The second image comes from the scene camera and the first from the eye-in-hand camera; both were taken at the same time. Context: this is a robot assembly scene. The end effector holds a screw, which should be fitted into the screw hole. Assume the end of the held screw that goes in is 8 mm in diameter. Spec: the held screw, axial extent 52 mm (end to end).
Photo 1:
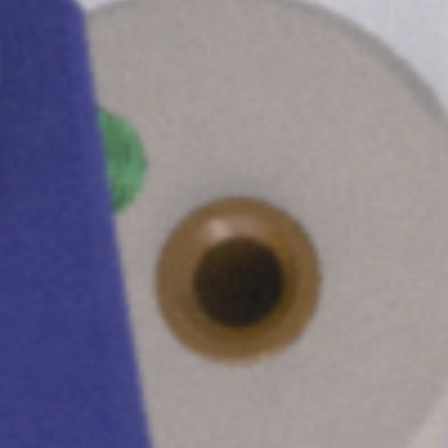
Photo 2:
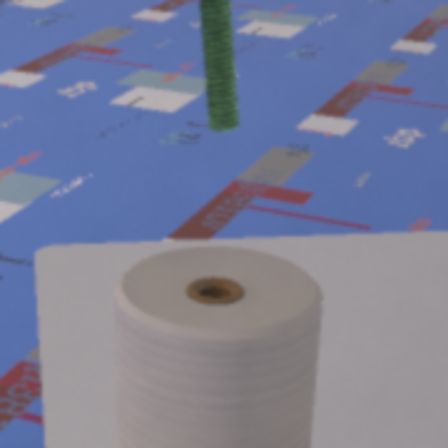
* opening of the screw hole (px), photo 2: (215, 288)
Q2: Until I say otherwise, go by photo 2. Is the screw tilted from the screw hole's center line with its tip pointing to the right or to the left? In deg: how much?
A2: right, 6°
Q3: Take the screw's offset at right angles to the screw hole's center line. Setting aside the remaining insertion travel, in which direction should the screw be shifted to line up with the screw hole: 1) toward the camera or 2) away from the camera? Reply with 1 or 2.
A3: 1
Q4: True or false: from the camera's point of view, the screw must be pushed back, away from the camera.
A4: False
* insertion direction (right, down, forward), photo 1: [0.00, 0.27, 0.96]
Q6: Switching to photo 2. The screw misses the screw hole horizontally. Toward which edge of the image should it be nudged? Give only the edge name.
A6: left
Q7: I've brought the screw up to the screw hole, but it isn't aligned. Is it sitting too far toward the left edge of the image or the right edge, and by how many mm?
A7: The right edge, 0.6 mm
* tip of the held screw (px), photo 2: (223, 127)
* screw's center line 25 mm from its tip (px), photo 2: (216, 22)
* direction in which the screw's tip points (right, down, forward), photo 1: [0.00, 0.17, 0.99]
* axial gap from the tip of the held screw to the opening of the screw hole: 42.0 mm
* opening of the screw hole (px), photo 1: (235, 279)
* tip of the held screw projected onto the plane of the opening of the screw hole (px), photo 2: (218, 284)
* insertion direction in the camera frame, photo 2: [-0.02, 0.88, 0.47]
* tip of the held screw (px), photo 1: (95, 166)
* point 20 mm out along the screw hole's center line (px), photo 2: (218, 215)
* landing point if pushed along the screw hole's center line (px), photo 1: (210, 270)
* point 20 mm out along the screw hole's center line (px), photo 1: (189, 236)
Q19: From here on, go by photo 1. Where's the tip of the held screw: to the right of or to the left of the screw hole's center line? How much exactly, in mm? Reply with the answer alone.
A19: left, 2.3 mm
